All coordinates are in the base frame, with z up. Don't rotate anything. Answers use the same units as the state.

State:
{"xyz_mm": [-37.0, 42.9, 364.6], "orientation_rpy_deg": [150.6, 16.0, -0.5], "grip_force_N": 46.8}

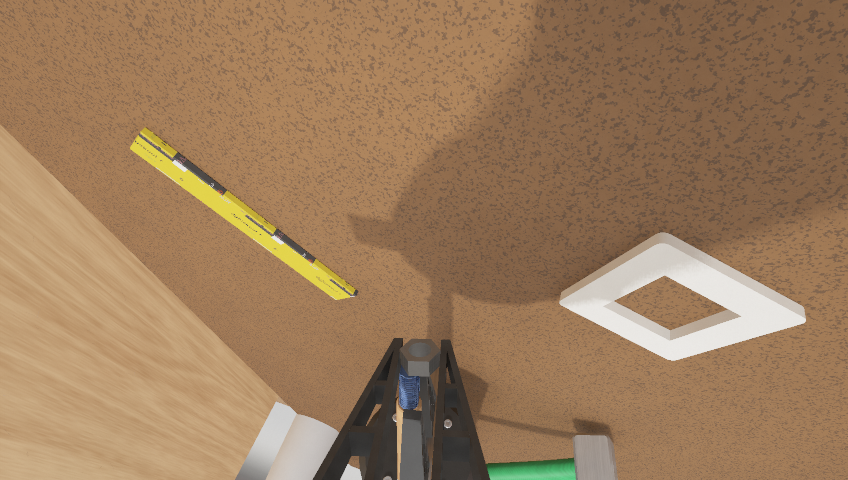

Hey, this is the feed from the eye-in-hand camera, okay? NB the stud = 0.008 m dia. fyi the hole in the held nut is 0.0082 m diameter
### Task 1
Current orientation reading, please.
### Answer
[150.6, 16.0, -0.5]
